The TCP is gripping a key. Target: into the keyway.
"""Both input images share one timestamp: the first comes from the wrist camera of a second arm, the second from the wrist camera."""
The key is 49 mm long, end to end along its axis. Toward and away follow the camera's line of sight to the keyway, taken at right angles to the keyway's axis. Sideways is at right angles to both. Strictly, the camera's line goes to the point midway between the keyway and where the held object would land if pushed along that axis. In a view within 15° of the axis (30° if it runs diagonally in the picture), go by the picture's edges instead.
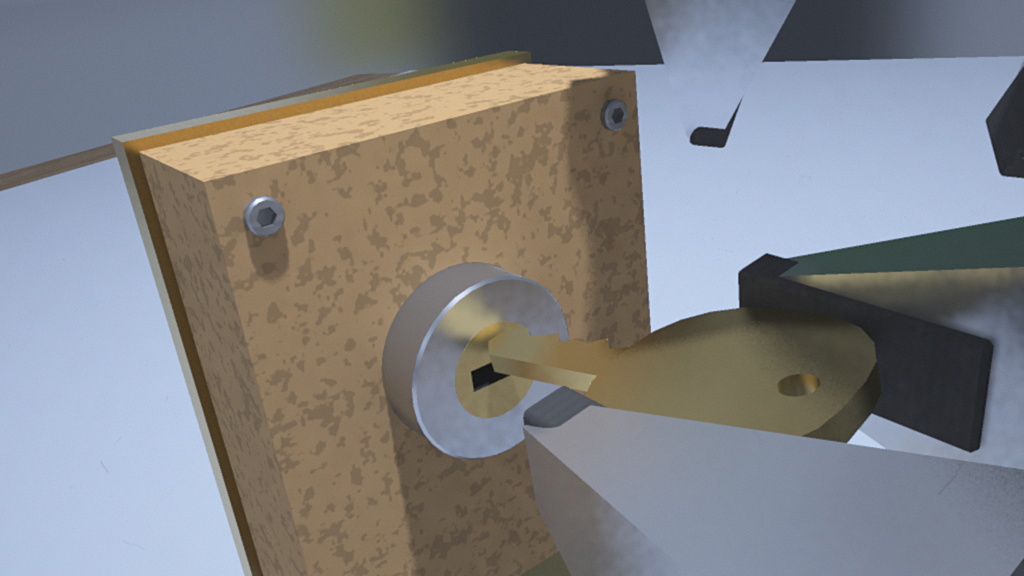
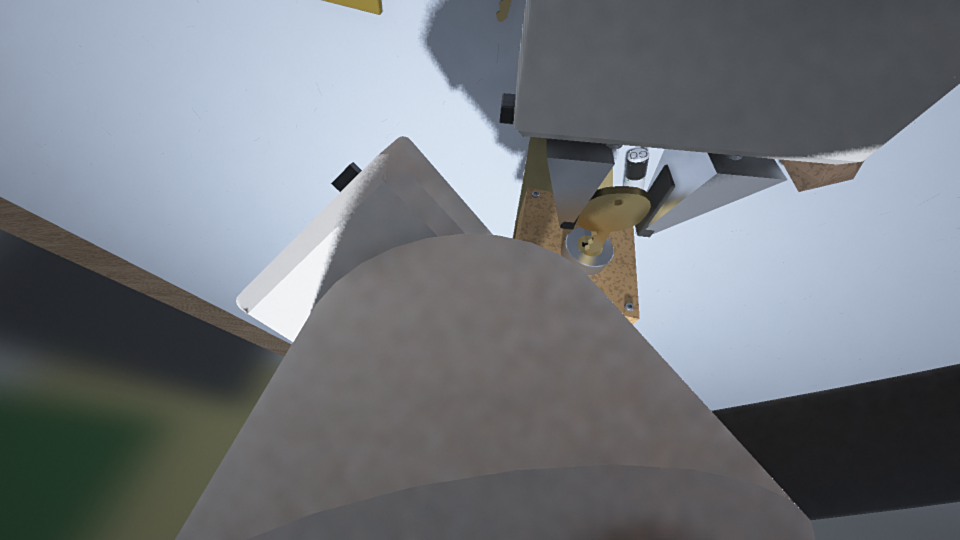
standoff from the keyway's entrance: 1 mm
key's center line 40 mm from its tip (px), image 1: (765, 394)

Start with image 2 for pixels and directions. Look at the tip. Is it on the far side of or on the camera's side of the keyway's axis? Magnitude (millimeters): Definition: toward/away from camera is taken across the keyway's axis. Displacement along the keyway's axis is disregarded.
camera's side, 4 mm

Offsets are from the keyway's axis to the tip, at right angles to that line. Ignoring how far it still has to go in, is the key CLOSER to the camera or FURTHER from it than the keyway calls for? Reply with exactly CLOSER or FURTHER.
CLOSER
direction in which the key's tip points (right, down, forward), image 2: [0.08, 0.39, 0.92]

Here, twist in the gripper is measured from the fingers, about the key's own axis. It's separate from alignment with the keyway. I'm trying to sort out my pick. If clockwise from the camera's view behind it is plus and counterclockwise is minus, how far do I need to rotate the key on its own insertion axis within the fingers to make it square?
2°

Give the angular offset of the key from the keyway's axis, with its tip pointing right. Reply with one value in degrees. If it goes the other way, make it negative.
3
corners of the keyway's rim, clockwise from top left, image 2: (582, 241), (597, 245), (597, 249), (581, 246)
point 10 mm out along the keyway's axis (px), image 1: (543, 395)
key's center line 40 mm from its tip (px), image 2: (615, 204)

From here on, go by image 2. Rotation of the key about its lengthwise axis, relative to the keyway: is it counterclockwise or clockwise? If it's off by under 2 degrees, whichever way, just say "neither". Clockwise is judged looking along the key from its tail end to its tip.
counterclockwise

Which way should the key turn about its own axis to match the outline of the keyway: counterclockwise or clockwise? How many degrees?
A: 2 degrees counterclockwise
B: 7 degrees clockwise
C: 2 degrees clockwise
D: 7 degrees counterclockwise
B
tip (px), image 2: (590, 250)

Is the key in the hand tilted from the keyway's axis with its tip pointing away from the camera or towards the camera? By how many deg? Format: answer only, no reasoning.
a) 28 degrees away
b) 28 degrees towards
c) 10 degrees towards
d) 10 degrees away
d

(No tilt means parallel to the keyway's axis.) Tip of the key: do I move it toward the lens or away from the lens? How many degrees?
Toward the lens, 10°
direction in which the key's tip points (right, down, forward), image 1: [-0.67, -0.07, 0.74]
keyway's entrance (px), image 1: (497, 370)
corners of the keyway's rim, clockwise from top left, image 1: (470, 371), (521, 348), (523, 369), (473, 392)
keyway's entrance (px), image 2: (589, 245)
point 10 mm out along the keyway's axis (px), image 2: (597, 234)
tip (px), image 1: (497, 345)
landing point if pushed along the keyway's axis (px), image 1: (494, 343)
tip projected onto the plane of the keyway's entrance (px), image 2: (589, 251)

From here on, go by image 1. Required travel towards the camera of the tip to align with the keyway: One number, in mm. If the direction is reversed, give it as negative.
-3

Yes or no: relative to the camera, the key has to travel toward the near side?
No
